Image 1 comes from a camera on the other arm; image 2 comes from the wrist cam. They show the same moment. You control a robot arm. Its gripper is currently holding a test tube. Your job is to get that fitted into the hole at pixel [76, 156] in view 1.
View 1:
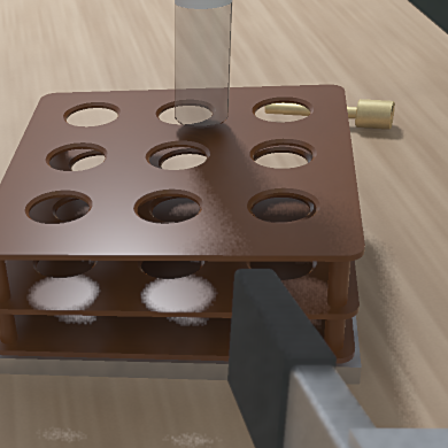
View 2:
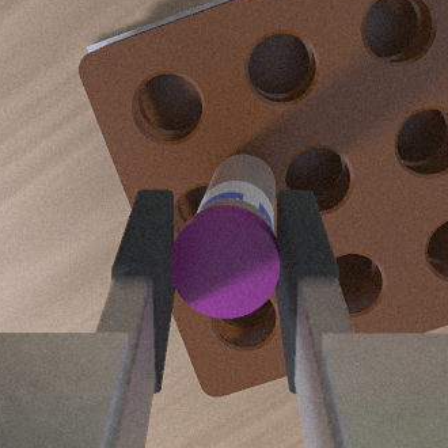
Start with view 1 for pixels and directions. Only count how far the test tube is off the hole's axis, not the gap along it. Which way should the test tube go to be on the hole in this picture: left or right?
left
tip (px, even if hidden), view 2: [243, 185]
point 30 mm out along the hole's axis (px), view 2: [369, 326]
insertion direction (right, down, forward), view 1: [0.10, 0.79, 0.60]
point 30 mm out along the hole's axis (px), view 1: [66, 59]
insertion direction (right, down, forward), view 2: [-0.01, -0.30, 0.96]
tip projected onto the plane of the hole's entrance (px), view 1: [201, 127]

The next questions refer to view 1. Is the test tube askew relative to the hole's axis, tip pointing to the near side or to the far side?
near side

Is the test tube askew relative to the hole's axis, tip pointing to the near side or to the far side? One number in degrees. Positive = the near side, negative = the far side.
3
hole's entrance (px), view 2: [351, 284]

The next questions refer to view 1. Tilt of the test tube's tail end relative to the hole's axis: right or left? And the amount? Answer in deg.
right, 2 deg
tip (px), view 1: [201, 118]
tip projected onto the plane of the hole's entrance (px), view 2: [243, 183]

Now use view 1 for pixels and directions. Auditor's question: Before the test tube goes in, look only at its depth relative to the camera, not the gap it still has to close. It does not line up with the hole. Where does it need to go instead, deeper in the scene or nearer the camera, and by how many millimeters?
Nearer the camera, 13 mm

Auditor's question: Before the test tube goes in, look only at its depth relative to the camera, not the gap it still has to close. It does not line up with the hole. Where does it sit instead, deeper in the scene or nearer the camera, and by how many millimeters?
Deeper in the scene, 13 mm

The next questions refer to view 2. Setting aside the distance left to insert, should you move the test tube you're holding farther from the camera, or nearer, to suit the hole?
Farther

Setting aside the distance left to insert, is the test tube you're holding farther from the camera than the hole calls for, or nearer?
Nearer
